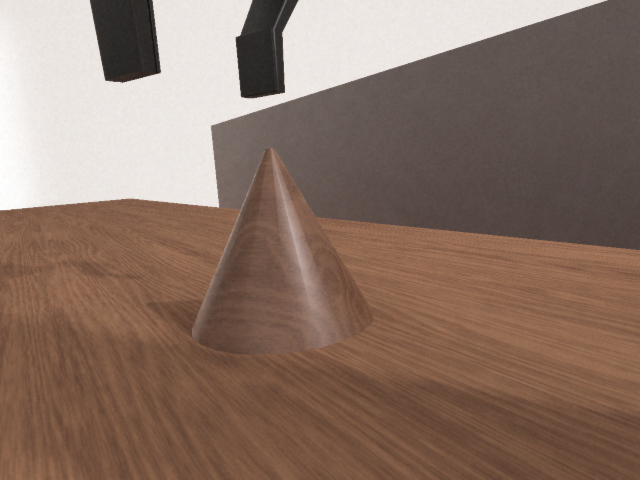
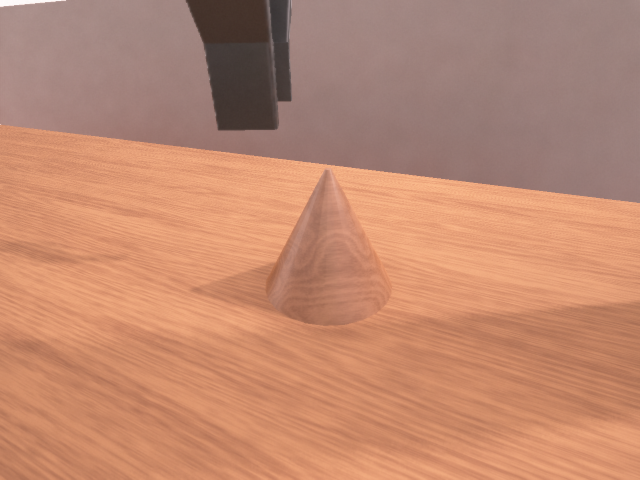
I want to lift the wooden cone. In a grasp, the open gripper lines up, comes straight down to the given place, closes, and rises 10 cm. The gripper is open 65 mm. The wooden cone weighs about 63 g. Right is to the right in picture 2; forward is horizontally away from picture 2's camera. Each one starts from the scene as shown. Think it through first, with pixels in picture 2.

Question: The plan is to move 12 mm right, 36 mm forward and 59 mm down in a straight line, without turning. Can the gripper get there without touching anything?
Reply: Path of the gripper's tip: (262, 111) to (297, 200)
Height above the table: 97 mm to 38 mm
After 55 mm, a finger hits the wooden cone at (308, 207).
Answer: No.

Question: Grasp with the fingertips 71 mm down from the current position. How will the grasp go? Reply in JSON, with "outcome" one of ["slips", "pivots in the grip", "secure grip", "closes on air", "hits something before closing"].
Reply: Open fingertips: (280, 219) and (266, 278)
Their height above the table: 26 mm
Way in: clear.
The fingers overlap it by 9 mm from their tips.
They meet a corner or a slope.
That's too steep for friction to hold.
Answer: {"outcome": "slips"}
